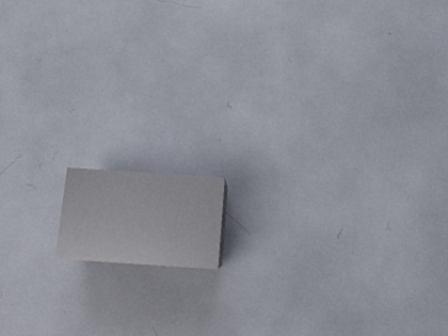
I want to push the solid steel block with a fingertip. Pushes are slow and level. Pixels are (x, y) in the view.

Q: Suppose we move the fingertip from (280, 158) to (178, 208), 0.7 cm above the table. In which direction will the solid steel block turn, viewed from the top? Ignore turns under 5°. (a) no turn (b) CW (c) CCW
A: a
